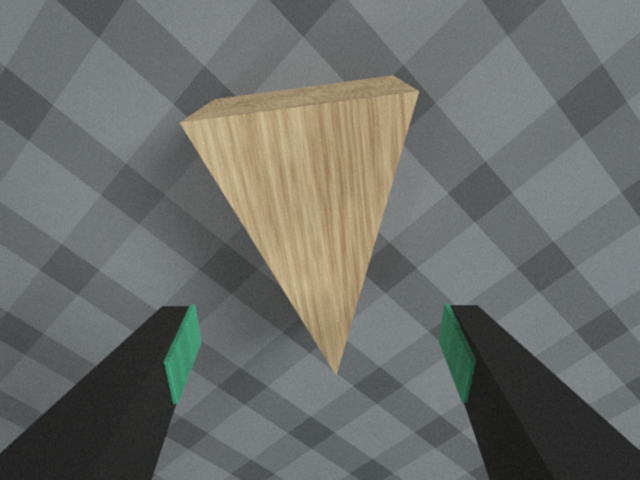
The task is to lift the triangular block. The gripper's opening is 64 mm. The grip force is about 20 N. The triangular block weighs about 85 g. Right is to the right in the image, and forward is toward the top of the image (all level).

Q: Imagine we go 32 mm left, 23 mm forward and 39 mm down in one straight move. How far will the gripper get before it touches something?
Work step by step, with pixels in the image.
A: Path of the gripper's tip: (319, 323) to (220, 188)
Height above the table: 73 mm to 34 mm
After 41 mm, a finger hits the triangular block at (348, 200).
Answer: About 41 mm
